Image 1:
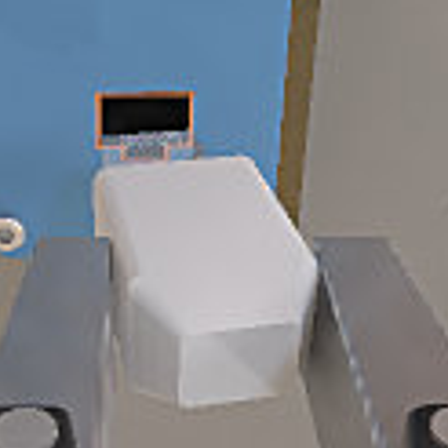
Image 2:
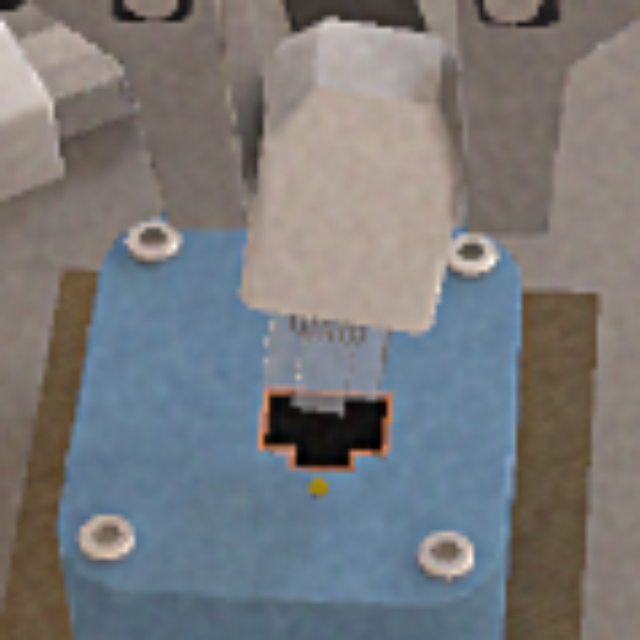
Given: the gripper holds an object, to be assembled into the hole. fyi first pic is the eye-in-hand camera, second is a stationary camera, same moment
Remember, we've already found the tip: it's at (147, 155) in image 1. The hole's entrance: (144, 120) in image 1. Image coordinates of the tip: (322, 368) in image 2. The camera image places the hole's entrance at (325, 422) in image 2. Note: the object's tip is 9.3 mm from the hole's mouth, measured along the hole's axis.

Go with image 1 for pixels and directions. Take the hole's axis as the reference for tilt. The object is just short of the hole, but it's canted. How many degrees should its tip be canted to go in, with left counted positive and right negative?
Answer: -8.7°

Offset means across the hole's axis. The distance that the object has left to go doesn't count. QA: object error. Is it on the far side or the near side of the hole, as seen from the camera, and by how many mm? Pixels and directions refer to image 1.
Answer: Far side, 0.8 mm

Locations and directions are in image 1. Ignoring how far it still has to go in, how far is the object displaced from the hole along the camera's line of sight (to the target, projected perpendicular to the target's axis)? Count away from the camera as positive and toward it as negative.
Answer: +0.8 mm

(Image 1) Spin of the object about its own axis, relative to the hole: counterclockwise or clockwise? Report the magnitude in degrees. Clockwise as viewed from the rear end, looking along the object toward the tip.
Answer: 0.0°
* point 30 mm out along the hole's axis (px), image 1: (155, 232)
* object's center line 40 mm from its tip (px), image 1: (231, 346)
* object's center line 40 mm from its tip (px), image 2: (374, 84)
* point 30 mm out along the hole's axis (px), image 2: (315, 217)
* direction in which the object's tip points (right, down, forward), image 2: [-0.12, 0.55, 0.83]
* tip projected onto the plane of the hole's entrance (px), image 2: (325, 428)
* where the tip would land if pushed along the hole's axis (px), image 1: (144, 126)
